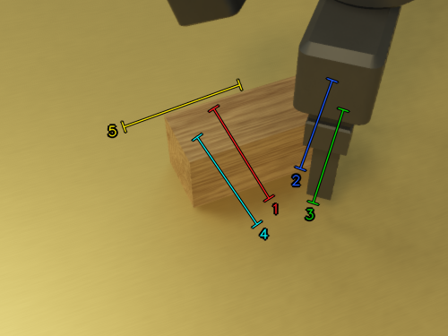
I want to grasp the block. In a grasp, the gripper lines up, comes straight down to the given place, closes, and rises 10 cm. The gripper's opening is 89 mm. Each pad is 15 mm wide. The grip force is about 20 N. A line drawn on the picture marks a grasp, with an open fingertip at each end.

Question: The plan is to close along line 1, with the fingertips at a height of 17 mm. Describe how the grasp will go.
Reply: It's held firmly, and lifts cleanly.
